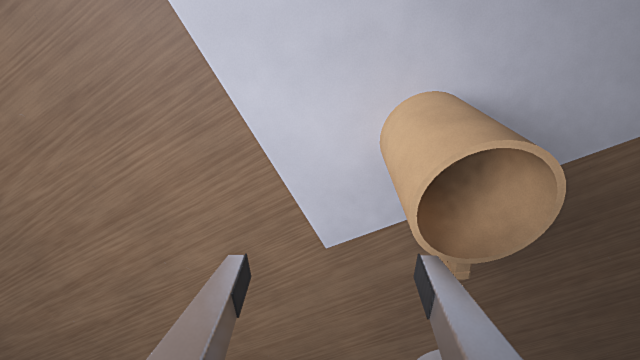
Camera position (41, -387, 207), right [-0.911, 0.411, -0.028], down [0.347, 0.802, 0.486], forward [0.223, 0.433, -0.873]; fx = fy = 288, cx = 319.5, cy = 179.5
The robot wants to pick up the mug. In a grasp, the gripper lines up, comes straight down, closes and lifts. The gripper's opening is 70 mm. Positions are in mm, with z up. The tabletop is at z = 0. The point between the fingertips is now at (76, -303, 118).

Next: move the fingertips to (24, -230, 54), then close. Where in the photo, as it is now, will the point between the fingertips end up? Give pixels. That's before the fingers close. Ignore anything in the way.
(443, 247)

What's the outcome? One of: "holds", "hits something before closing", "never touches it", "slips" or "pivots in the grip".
holds

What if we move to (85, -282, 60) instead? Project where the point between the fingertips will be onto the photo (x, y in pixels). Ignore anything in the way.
(330, 224)

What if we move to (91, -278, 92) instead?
(323, 269)

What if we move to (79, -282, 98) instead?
(341, 266)

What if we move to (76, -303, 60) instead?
(330, 193)
